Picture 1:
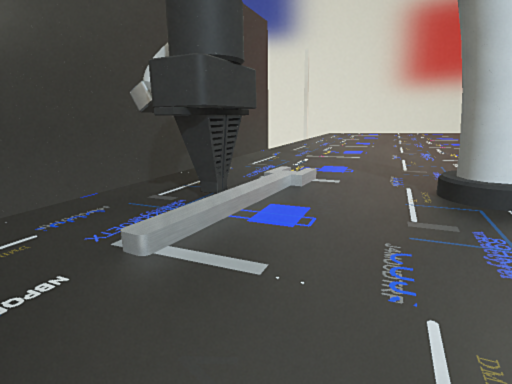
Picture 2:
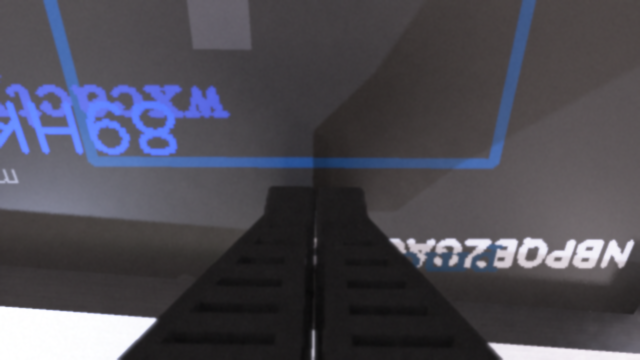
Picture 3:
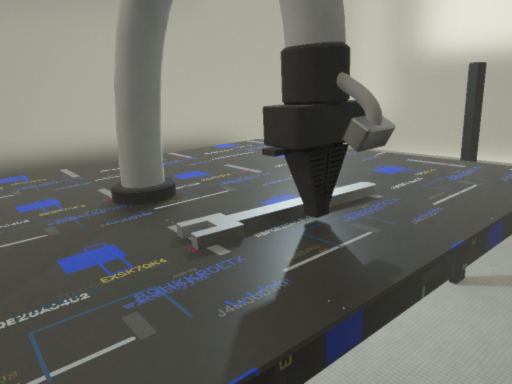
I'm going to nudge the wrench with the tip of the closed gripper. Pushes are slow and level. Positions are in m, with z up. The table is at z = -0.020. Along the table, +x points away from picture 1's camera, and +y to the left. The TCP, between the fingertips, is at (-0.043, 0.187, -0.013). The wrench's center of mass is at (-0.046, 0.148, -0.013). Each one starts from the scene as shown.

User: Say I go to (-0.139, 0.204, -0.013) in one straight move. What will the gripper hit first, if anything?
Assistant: The wrench

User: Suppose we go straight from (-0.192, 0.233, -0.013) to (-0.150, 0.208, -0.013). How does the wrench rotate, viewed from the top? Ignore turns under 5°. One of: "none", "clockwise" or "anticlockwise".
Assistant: none

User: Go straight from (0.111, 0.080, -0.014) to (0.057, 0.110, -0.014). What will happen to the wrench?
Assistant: It slides along with almost no turn.

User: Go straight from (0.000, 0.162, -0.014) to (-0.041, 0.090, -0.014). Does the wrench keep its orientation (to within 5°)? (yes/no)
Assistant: no

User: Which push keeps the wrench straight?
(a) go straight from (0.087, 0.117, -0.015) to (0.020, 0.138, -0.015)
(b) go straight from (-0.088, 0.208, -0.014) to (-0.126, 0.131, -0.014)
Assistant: (a)

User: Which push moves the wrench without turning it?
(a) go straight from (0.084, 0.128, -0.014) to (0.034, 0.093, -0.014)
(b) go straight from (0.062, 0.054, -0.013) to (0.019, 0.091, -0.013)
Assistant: (b)
